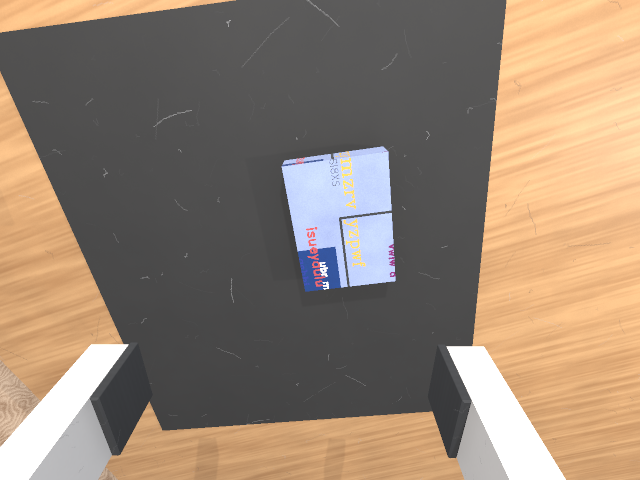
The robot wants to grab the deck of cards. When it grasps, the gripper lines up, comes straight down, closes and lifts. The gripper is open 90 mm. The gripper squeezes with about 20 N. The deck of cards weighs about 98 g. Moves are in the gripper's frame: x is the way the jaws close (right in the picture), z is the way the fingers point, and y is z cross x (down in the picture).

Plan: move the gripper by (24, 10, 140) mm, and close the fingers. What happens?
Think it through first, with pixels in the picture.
Open fingertips: (277, 227) and (405, 227)
Their height above the table: 14 mm
Way in: clear.
The fingers overlap it by 5 mm from their tips.
Width at the pads: 70 mm
Once gripped, the pads press on it about 10° from head-on.
Weight: about 98 g
Center of mass: (342, 223), 2 mm horizontally from the middle of where it's gripped
The pads can hold that.
Answer: It's held firmly, and lifts cleanly.
